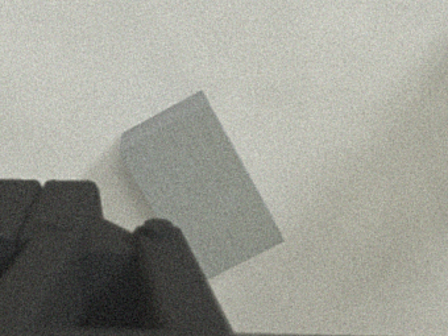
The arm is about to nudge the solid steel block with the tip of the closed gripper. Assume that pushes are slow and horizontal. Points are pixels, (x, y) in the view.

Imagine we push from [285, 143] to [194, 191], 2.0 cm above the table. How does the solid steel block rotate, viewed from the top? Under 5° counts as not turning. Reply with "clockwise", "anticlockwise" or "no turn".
no turn
